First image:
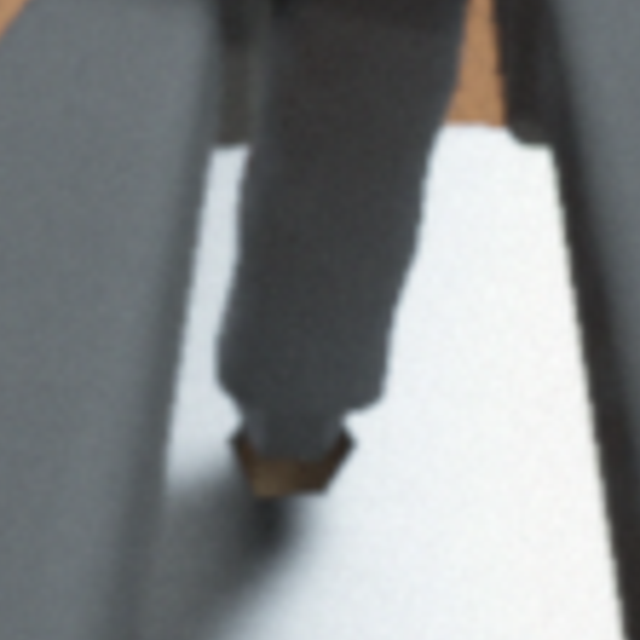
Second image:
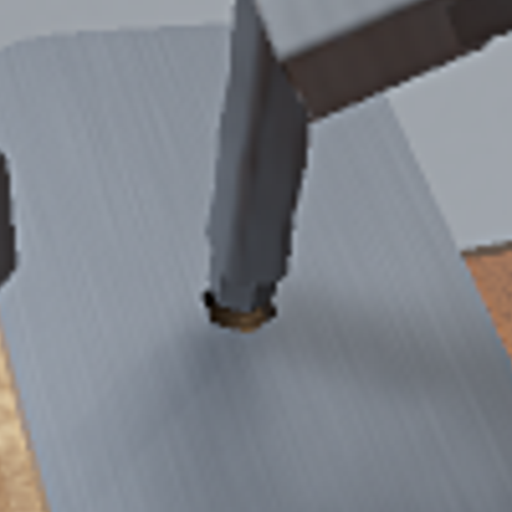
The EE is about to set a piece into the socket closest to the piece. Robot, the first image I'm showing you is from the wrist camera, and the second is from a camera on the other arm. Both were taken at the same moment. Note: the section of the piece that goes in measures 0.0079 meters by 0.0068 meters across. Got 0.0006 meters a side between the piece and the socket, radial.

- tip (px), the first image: (291, 416)
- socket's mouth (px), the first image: (293, 442)
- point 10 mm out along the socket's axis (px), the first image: (296, 357)
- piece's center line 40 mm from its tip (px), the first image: (367, 10)
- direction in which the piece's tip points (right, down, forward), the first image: [-0.13, 0.70, 0.70]
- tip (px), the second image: (240, 290)
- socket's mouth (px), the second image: (239, 304)
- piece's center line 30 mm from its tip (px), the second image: (271, 86)
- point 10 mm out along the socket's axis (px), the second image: (252, 246)
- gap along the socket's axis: 3 mm
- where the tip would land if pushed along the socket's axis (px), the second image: (237, 305)
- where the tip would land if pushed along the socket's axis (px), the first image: (290, 438)
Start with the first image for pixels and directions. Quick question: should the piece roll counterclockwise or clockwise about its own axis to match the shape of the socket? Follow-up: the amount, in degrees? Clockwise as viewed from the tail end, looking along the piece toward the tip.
0°
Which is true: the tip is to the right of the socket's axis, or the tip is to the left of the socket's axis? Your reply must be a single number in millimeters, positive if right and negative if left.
0
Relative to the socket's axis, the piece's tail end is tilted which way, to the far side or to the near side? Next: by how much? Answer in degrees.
far side, 1°
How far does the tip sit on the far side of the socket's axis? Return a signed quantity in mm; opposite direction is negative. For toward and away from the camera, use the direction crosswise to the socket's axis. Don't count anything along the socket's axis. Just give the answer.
0
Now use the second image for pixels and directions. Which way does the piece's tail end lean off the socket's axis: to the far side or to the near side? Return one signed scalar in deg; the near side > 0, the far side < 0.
-4
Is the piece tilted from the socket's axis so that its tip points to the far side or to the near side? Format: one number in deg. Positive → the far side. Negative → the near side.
-4
